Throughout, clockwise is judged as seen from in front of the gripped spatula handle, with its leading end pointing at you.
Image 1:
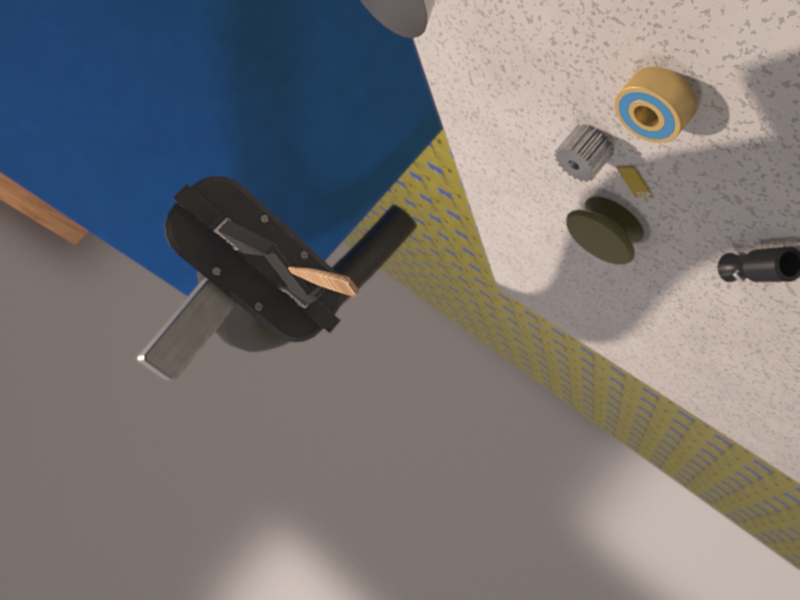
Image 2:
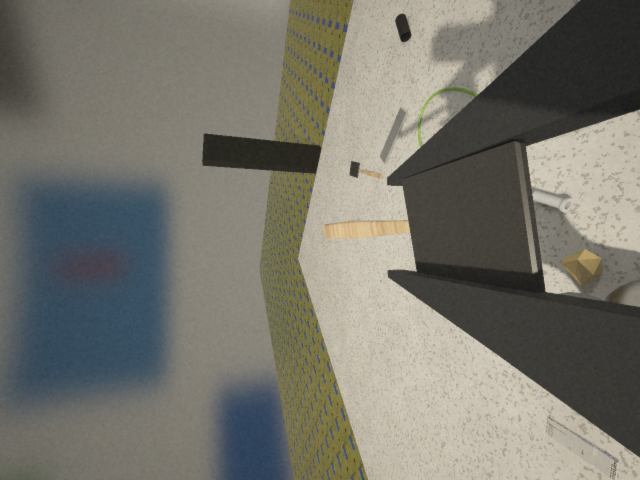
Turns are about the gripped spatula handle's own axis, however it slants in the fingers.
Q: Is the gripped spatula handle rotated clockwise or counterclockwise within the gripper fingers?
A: Clockwise
